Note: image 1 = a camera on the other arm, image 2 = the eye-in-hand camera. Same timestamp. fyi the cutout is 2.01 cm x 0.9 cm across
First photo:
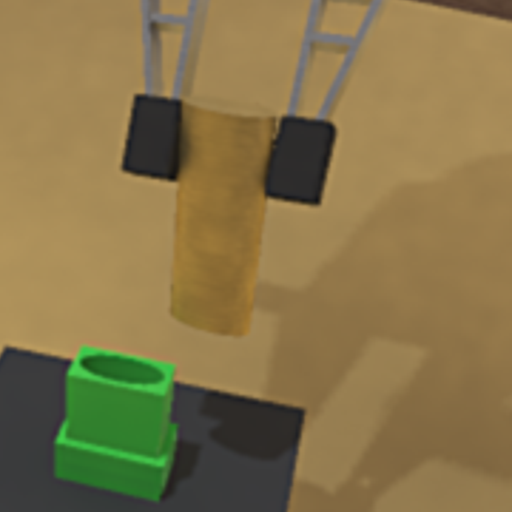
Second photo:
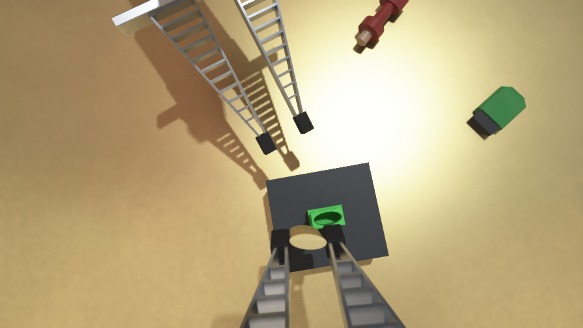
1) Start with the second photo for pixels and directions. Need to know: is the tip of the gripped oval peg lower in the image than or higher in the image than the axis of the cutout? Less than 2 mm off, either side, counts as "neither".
Lower
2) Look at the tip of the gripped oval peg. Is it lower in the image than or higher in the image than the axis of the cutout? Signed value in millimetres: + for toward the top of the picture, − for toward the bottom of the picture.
-7.7
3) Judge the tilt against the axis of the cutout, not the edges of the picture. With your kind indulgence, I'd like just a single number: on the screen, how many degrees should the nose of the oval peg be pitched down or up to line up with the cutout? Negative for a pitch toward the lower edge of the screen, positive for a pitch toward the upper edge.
-2.2°
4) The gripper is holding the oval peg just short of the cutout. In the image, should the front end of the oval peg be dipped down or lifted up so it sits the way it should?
down
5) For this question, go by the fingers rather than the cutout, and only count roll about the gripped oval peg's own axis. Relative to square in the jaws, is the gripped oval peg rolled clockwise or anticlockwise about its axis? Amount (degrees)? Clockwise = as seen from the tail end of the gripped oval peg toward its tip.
Clockwise, 8.7°
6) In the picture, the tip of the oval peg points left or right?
left
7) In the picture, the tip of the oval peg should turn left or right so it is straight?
right
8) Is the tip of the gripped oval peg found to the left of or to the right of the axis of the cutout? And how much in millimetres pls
Left, 16.4 mm
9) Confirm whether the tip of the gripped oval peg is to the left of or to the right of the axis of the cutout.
Left
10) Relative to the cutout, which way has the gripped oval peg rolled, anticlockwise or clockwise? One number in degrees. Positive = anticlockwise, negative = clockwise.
-13.5
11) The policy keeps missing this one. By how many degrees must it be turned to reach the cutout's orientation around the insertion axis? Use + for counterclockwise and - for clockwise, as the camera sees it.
13.5°
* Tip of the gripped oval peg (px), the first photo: [209, 321]
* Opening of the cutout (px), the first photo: [121, 369]
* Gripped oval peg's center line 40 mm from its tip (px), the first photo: [225, 143]
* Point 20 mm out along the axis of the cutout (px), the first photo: [127, 296]
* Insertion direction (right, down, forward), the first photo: [-0.02, 0.74, 0.67]
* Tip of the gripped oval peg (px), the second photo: [304, 230]
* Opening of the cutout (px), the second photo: [327, 218]
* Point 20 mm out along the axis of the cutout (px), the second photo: [329, 219]
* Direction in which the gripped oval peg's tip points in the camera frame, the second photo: [0.00, 0.11, 0.99]
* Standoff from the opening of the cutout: 14.2 mm
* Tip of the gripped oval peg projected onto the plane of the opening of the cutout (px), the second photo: [304, 229]
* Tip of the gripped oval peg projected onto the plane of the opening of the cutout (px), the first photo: [201, 372]
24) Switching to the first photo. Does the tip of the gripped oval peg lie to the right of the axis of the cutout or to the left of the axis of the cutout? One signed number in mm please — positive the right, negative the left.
+18.0
